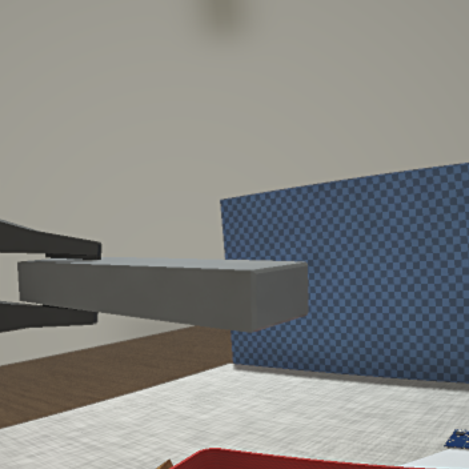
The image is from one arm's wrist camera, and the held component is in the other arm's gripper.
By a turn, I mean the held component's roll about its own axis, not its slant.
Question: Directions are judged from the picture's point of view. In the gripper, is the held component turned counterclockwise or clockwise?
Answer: Counterclockwise

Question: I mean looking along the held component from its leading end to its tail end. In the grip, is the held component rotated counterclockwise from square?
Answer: Yes
